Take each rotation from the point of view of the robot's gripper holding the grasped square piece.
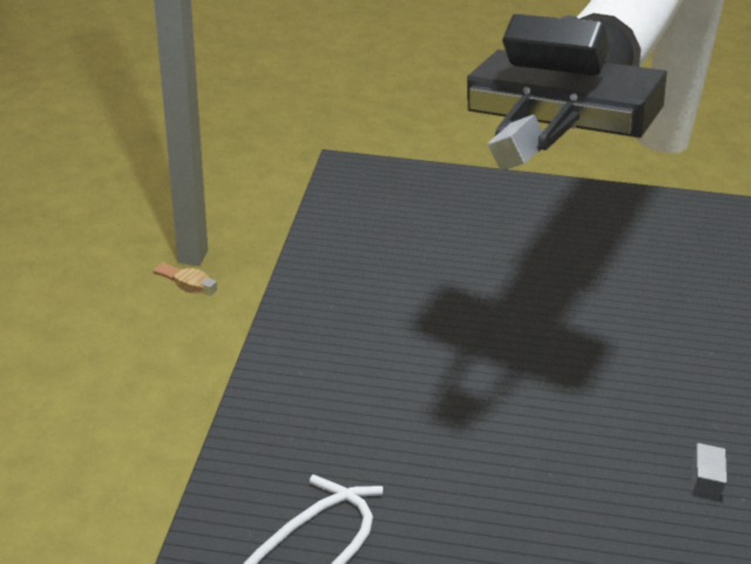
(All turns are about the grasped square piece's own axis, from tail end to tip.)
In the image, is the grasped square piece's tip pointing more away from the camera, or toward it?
Toward

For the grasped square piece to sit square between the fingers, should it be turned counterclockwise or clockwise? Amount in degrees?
Counterclockwise, 29°
